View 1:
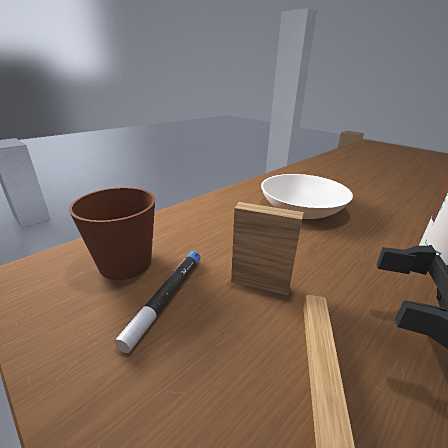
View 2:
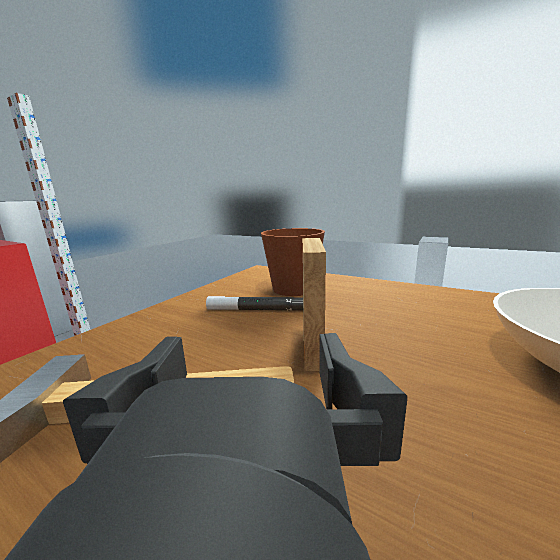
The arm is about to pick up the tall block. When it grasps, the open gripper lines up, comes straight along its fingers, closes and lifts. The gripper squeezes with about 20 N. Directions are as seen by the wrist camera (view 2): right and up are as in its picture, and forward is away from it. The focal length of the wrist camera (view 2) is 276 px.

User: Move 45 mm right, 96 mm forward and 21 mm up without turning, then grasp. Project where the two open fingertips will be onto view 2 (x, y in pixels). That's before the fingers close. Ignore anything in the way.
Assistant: (280, 297) and (358, 295)

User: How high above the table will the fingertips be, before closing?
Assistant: 55 mm

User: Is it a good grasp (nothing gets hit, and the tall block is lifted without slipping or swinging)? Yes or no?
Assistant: Yes
